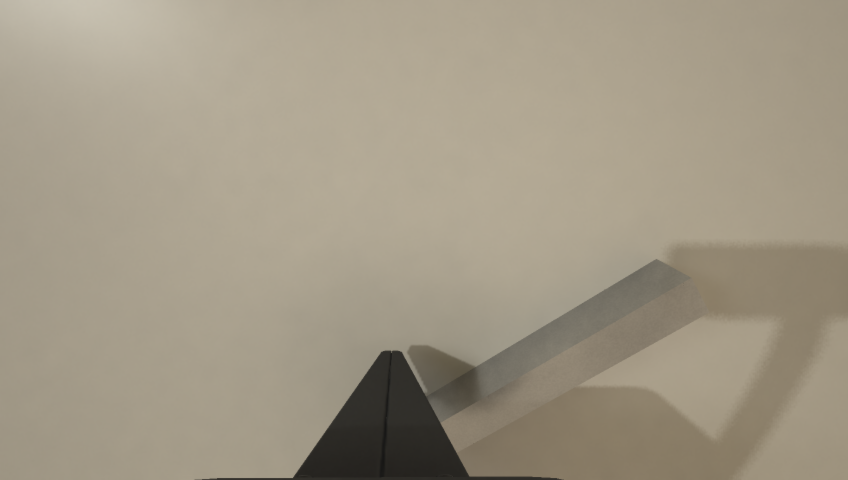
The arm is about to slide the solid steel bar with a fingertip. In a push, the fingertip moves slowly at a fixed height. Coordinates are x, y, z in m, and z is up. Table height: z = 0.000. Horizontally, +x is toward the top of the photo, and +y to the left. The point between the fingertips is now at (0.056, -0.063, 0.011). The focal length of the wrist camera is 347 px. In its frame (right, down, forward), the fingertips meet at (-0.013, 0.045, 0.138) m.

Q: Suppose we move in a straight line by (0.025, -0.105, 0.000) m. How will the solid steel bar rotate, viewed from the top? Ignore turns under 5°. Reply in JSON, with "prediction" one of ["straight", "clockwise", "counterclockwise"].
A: {"prediction": "clockwise"}

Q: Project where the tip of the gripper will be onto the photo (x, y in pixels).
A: (667, 295)

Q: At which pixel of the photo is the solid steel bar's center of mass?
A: (533, 369)
